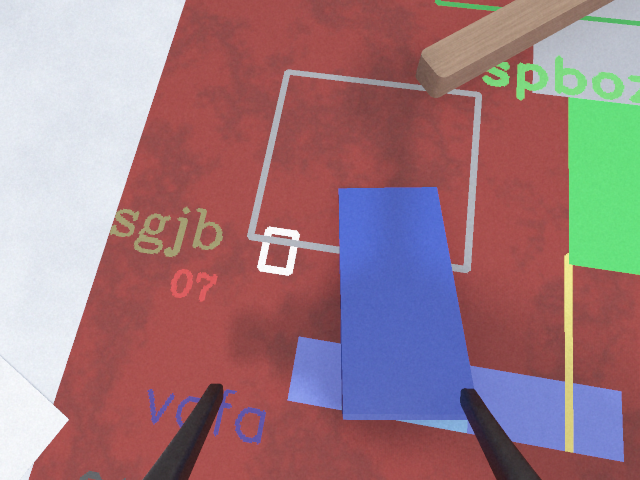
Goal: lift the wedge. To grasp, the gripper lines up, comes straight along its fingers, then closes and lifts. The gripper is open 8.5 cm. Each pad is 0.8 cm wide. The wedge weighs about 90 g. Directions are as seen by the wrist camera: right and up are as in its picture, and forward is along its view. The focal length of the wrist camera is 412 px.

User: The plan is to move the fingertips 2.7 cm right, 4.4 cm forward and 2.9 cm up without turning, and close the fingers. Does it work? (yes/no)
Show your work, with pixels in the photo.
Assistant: Open fingertips: (302, 294) and (486, 296)
Their height above the table: 1.0 cm
Way in: clear.
The fingers overlap it by 1.7 cm from their tips.
Width at the pads: 5.0 cm
Once gripped, the pads press on it head-on.
Weight: about 90 g
Center of mass: (397, 320)
The pads can hold that.
Answer: yes

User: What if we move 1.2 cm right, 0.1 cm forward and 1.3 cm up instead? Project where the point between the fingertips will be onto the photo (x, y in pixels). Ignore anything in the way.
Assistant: (375, 356)

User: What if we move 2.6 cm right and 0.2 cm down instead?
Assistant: (413, 398)

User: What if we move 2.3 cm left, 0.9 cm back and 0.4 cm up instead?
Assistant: (273, 392)

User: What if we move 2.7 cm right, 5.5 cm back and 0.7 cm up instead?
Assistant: (473, 454)
